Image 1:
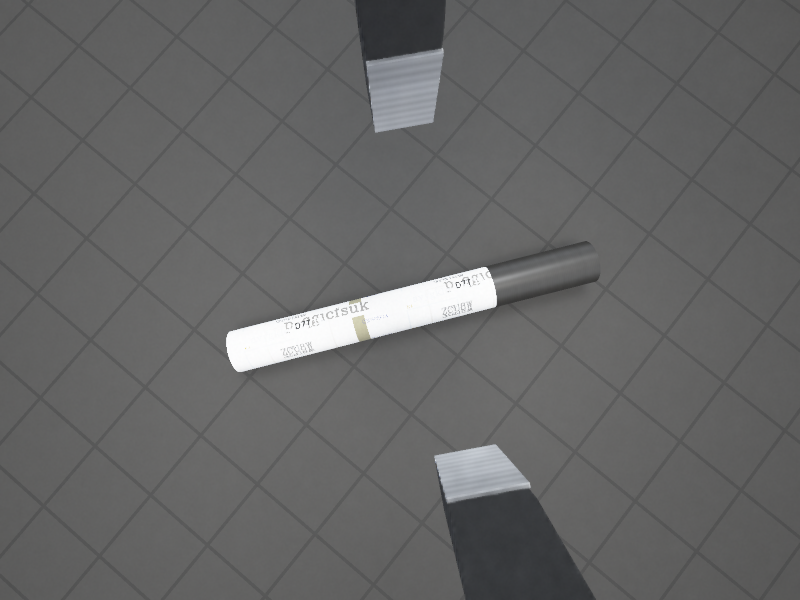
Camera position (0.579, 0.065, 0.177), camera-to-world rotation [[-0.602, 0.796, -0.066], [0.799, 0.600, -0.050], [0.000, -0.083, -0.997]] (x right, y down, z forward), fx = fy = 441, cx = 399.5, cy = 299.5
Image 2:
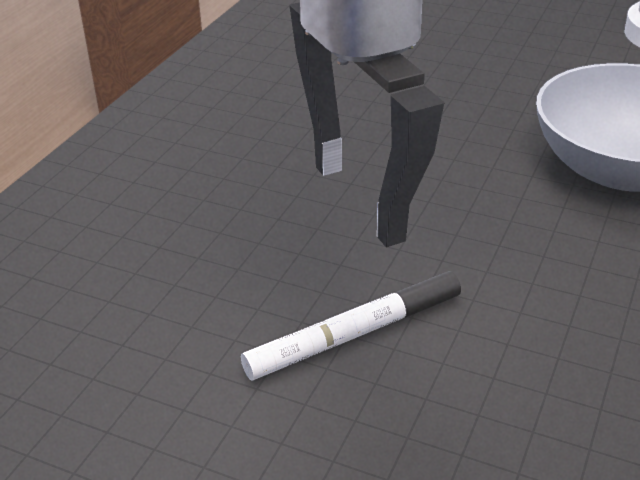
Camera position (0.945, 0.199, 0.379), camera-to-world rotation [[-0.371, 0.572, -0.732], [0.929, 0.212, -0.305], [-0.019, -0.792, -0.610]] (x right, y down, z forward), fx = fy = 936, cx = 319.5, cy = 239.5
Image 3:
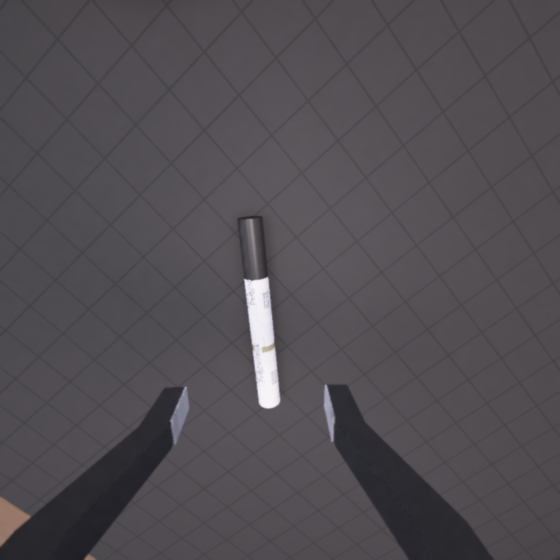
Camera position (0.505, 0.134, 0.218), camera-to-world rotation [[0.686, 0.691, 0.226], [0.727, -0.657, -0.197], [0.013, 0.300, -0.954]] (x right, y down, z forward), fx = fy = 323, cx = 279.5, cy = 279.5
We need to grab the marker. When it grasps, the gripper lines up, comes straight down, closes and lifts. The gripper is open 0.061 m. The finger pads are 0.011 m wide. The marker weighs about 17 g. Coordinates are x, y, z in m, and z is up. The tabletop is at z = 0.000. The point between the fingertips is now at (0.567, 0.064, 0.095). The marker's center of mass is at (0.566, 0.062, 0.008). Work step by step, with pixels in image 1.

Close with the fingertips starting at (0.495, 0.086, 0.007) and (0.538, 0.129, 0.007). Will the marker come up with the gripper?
Open fingertips: (570, 200) and (597, 354)
Their height above the table: 0.007 m
Way in: clear.
The fingers overlap it by 0.010 m from their tips.
Width at the pads: 0.016 m
Once gripped, the pads press on it head-on.
Weight: about 17 g
Center of mass: (415, 306), 0.067 m horizontally from the middle of where it's gripped
The pads can hold that.
Answer: Yes.
